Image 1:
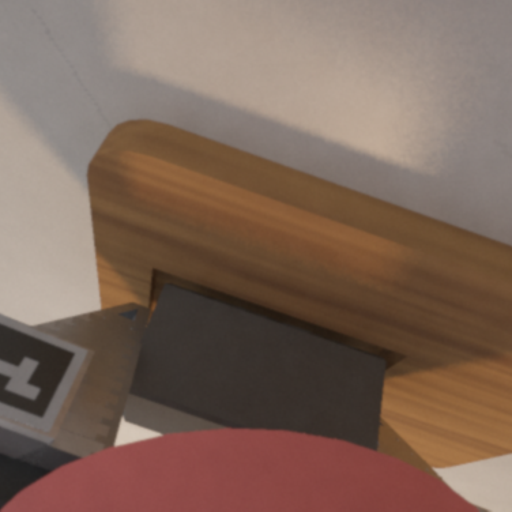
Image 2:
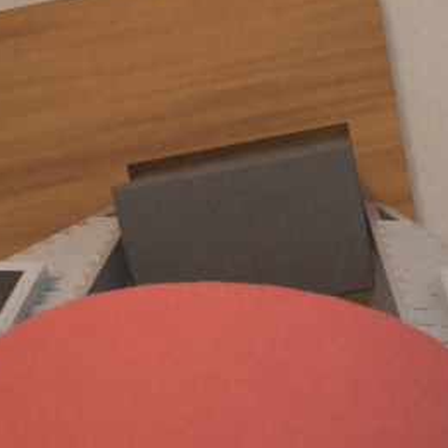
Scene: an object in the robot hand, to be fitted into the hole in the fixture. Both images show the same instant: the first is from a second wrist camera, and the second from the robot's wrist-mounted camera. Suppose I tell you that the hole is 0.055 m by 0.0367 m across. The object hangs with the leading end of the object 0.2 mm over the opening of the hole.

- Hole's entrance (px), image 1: (261, 340)
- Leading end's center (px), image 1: (261, 341)
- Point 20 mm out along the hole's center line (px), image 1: (236, 432)
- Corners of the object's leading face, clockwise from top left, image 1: (170, 282), (380, 356), (335, 388), (162, 328)
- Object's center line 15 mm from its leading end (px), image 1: (243, 407)
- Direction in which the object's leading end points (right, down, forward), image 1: [0.25, -0.75, 0.61]
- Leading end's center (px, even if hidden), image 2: (251, 219)
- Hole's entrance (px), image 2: (251, 216)
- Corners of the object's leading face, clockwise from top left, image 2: (147, 180), (334, 144), (354, 257), (171, 291)
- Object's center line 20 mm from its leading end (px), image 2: (245, 236)
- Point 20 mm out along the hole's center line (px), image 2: (244, 234)
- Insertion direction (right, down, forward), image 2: [0.01, -0.08, 1.00]
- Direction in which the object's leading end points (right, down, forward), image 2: [0.01, -0.08, 1.00]
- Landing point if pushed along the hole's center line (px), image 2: (251, 218)
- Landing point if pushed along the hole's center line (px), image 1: (261, 340)

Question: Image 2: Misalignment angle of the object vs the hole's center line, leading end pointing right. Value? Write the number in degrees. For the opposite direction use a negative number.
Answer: 0

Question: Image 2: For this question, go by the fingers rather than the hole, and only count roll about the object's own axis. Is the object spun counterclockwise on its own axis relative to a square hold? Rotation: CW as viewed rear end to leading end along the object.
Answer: Yes

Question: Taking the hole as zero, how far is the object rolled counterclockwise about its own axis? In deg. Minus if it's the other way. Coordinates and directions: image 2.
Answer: 0

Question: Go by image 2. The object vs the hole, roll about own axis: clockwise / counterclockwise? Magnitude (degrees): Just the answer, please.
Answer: 0 deg

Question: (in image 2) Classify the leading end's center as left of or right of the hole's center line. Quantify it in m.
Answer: 0.000 m

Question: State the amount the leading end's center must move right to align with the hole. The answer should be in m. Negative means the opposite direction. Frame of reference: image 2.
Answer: 0.000
